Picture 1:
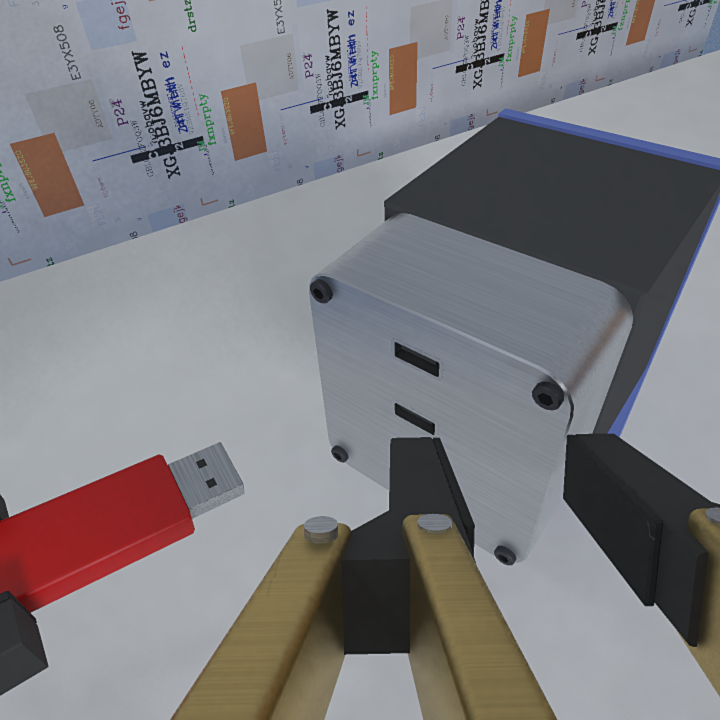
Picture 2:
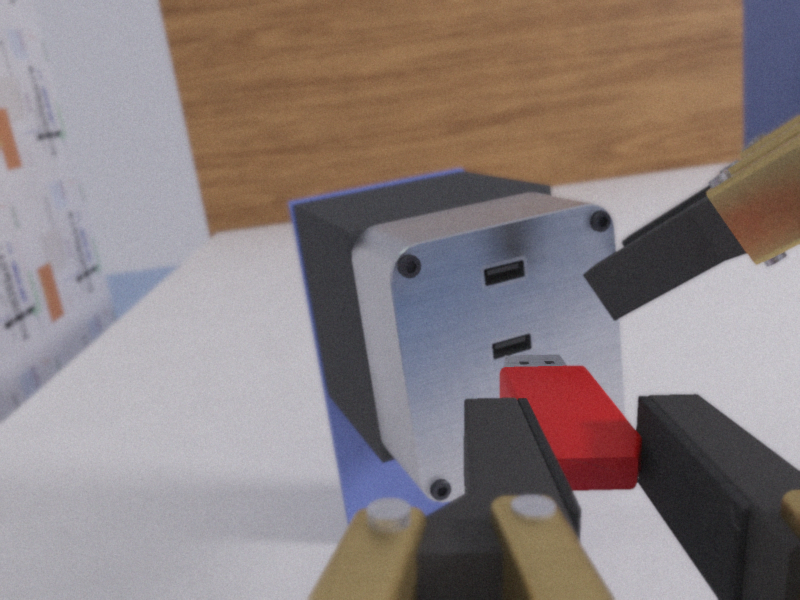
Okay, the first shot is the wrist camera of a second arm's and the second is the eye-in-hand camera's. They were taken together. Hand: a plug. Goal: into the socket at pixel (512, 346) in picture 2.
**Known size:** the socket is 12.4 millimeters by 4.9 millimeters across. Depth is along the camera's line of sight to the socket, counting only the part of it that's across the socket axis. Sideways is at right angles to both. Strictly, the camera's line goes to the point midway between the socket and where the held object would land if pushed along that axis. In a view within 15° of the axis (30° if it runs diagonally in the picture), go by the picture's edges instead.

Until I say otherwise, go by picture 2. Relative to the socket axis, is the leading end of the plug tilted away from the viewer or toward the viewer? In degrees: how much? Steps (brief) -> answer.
Leading end at [531, 364]
50 mm back along its center line: [590, 465]
If it were straight, that would be at [697, 462]
The difference has a component of 73.8 px toward the viewer
At about 4.8 px/mm, that's 73.8 / 4.8 = 15.4 mm
Its rear end leans asin(15.4 / 50) = 18° that way, so its leading end points away from the viewer
Answer: Away, 18°
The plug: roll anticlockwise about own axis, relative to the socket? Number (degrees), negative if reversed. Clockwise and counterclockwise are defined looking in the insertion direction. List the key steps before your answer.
Across its leading end, its midline runs from [504, 365] to [559, 364]
Matched to the socket, that would run from [504, 368] to [559, 360]
So it's rolled about 8° clockwise
Answer: -8
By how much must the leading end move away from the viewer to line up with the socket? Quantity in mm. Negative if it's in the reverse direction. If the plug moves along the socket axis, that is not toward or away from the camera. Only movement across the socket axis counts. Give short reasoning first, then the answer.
Picture 2: leading end at [531, 364], socket at [512, 346]
Picture 1: leading end at [232, 467], socket at [414, 418]
Let g be the gap along the axis, d the offset away from picture 2's camera, and s the offset downward in picture 2
s ≈ 1.4 mm
In picture 2 it looks 5.6 mm out along the axis: 0.56 g + 0.83 d = 5.6
In picture 1 it looks 33.8 mm out along the axis: 0.84 g + 0.16 d + 0.51 s = 33.8
Solving: g = 43.7 mm, d = -22.8 mm
Answer: +22.8
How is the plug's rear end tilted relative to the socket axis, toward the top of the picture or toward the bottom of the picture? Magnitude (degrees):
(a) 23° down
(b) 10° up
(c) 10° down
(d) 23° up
c
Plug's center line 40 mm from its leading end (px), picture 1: [34, 557]
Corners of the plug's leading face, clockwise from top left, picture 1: [220, 440], [243, 483], [245, 494], [222, 452]
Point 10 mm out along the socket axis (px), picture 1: [392, 444]
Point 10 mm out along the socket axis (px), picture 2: [530, 356]
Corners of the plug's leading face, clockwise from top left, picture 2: [504, 355], [559, 354], [559, 373], [503, 375]
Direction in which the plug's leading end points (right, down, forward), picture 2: [-0.01, -0.22, 0.97]
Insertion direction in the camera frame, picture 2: [-0.36, -0.23, 0.90]
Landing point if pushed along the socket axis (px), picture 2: [447, 315]
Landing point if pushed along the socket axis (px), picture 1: [356, 352]
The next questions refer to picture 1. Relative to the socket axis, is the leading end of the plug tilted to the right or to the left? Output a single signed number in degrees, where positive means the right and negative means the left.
+20
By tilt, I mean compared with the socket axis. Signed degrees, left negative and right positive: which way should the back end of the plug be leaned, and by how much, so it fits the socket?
+20°
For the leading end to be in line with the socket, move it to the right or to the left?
Right
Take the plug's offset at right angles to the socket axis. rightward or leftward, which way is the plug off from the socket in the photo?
leftward
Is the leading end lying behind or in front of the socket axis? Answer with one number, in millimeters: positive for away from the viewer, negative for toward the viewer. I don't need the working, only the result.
-3.4
